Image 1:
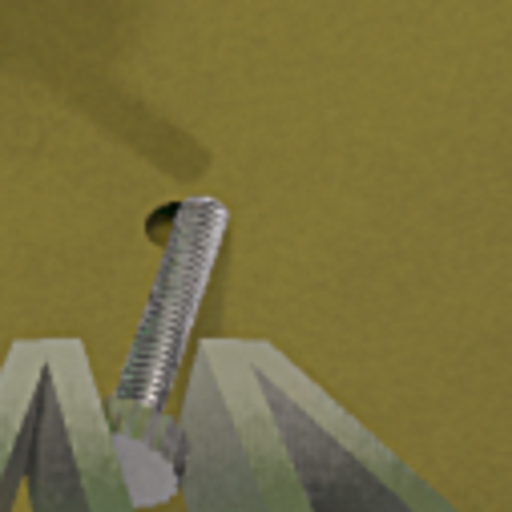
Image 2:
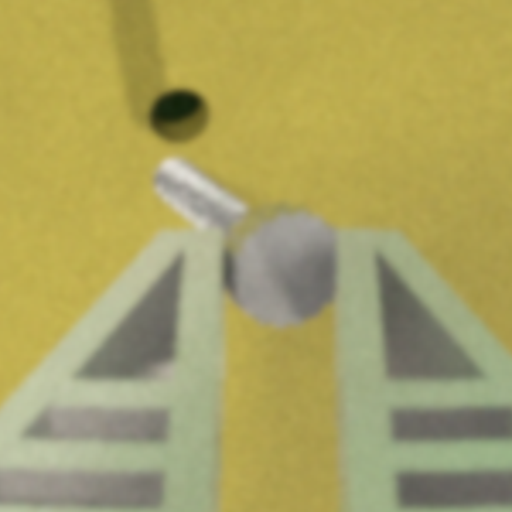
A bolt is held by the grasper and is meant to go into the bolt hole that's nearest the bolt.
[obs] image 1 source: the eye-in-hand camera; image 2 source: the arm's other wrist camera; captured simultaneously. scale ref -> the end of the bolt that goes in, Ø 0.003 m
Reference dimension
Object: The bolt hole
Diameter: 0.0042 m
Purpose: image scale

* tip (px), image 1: [204, 210]
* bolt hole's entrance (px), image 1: [178, 226]
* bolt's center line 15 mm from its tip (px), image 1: [140, 399]
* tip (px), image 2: [173, 178]
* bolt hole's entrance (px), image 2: [179, 116]
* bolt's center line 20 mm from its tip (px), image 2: [289, 269]
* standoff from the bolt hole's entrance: 2.4 mm
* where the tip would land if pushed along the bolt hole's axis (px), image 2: [169, 163]
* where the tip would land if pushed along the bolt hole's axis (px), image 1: [203, 185]

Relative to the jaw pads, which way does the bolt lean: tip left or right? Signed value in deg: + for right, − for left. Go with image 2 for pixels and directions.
-23

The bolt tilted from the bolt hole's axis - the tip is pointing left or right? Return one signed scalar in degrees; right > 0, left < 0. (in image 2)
-15

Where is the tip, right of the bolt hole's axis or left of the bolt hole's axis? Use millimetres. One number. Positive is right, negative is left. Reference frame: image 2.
-1.5

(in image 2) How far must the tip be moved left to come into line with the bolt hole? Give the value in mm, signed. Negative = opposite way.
-1.5

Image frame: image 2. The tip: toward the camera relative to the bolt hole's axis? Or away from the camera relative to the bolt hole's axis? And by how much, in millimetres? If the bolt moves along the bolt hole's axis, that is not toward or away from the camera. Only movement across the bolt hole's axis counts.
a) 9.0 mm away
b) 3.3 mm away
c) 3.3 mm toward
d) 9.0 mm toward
b

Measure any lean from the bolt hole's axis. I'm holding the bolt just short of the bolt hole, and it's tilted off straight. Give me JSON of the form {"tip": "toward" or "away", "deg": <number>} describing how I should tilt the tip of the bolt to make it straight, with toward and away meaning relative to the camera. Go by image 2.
{"tip": "toward", "deg": 7}

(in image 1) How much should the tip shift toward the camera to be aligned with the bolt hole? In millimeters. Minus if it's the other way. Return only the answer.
-3.3
